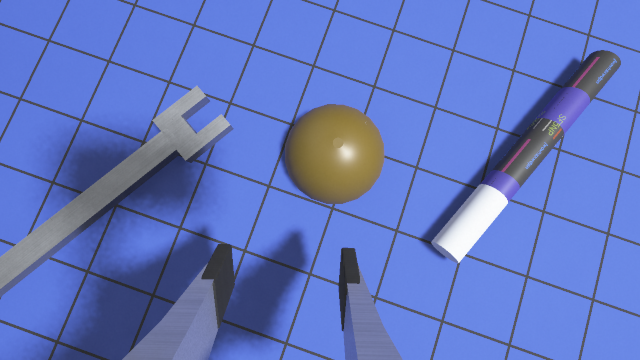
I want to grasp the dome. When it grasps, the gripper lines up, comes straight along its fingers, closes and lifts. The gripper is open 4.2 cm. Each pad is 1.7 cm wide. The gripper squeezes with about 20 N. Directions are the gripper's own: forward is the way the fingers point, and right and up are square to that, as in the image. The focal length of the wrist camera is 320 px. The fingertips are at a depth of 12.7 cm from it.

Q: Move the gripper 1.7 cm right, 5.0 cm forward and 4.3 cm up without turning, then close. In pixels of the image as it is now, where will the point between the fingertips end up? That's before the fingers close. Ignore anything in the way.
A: (329, 130)

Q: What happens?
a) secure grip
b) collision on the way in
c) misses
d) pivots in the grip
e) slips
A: b

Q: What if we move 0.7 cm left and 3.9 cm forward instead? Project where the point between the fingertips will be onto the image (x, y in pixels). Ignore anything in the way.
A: (280, 216)

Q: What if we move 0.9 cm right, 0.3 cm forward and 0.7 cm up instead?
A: (310, 247)
